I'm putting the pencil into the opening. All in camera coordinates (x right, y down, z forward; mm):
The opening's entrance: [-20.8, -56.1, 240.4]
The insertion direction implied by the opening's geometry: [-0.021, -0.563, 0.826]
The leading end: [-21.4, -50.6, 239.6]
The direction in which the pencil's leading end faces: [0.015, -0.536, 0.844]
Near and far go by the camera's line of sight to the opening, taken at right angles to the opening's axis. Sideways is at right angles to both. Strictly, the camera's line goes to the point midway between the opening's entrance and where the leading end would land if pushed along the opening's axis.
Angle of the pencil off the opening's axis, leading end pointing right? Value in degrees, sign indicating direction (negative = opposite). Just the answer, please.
2
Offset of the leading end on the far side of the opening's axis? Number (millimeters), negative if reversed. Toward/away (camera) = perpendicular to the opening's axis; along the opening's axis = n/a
4.1
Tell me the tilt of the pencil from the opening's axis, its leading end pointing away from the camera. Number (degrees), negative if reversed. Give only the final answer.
1
